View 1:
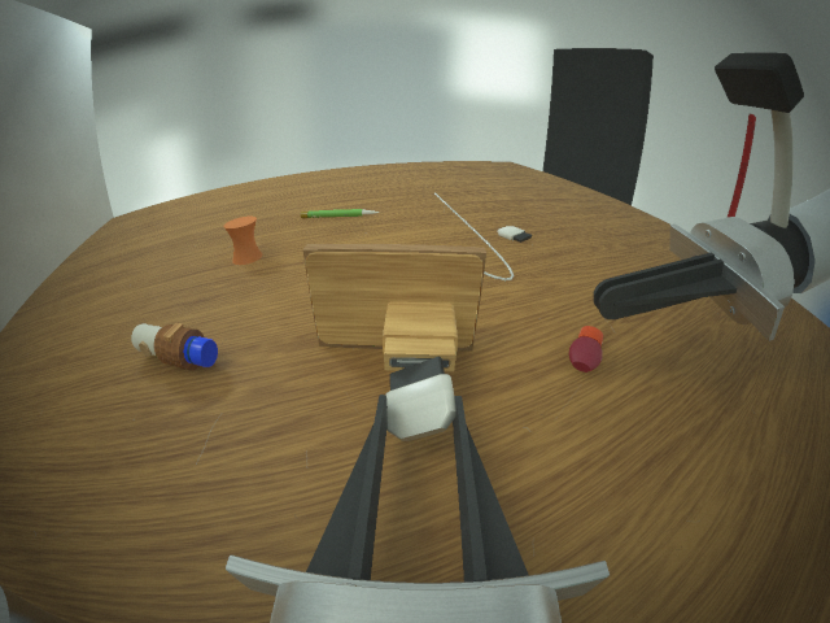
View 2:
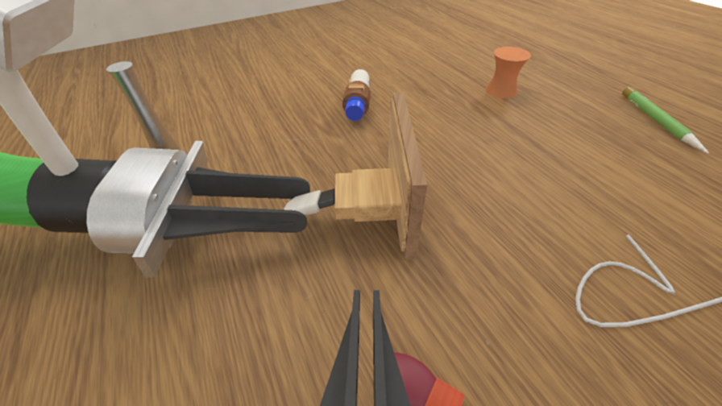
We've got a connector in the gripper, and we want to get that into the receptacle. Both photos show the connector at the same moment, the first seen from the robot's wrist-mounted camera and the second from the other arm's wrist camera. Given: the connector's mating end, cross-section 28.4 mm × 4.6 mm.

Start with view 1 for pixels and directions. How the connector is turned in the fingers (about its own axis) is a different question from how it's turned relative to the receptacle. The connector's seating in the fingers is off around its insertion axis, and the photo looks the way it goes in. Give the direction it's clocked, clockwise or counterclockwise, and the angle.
counterclockwise, 26.0°
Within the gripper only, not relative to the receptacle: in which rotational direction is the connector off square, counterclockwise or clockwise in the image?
Counterclockwise
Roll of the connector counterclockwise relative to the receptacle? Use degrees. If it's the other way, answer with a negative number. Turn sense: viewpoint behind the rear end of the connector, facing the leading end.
27.9
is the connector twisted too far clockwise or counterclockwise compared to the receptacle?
counterclockwise
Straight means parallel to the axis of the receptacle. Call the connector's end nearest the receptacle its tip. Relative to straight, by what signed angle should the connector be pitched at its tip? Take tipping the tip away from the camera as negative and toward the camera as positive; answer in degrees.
-11.8°
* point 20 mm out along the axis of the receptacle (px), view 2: [307, 197]
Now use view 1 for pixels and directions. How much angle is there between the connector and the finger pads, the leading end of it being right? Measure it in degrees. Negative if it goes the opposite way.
-6.2
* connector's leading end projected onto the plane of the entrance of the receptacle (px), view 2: [336, 195]
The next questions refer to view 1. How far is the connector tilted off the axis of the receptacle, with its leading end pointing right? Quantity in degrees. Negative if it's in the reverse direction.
-6.3
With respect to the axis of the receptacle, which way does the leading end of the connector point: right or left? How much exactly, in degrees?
left, 6.3°
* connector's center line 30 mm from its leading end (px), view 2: [295, 207]
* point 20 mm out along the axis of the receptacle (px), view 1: [419, 393]
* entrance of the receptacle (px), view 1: [419, 363]
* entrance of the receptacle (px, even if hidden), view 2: [336, 195]
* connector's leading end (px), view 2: [335, 195]
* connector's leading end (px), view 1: [415, 367]
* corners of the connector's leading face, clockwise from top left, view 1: [388, 373], [439, 355], [443, 360], [392, 377]
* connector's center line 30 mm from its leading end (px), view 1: [421, 421]
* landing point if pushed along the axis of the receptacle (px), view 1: [415, 366]
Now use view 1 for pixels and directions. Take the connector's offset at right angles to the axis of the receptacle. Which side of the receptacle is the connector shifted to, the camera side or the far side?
The far side, 2 mm.
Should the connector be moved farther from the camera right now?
No
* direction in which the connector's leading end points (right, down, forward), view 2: [0.96, -0.27, -0.06]
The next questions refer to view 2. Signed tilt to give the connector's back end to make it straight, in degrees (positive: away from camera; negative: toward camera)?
-3.6°
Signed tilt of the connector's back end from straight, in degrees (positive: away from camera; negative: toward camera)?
+3.6°
